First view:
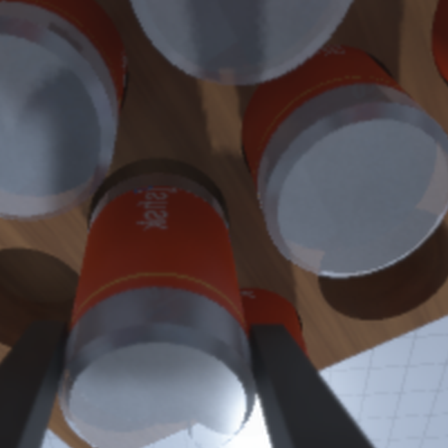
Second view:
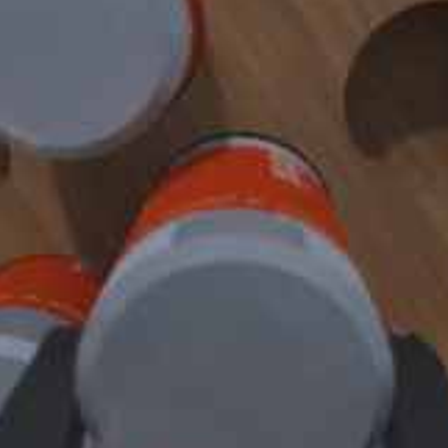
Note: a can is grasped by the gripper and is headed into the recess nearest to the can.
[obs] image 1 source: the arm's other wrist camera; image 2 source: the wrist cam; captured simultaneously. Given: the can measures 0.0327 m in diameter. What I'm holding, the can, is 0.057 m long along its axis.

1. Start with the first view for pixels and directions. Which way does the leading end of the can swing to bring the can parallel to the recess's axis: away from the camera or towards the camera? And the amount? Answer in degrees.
towards, 0.2°
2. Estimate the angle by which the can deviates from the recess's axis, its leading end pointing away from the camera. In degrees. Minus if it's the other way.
0.2
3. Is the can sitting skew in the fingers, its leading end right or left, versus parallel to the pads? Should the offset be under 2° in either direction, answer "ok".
ok
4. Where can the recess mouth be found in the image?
(158,226)
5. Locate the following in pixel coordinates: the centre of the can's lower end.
(158,234)
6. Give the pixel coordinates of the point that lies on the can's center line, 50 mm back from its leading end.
(157,379)
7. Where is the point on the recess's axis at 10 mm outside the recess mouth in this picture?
(158,248)
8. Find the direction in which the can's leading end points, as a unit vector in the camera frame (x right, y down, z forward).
[-0.01, -0.64, 0.77]
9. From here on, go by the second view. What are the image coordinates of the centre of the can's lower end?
(239,225)
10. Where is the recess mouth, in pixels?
(239,224)
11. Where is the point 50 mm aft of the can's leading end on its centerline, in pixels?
(234,361)
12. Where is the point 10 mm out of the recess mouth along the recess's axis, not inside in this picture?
(239,242)
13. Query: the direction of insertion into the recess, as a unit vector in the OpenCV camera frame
[0.03, -0.22, 0.98]
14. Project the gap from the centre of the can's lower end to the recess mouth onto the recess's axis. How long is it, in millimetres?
2.5 mm
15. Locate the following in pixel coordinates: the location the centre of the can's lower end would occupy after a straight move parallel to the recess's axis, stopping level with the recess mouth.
(239,221)
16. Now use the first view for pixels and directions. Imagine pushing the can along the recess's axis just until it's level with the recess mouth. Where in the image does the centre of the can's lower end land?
(158,228)
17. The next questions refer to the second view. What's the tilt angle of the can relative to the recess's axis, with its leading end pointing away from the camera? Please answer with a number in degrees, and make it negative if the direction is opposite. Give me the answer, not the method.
-0.2
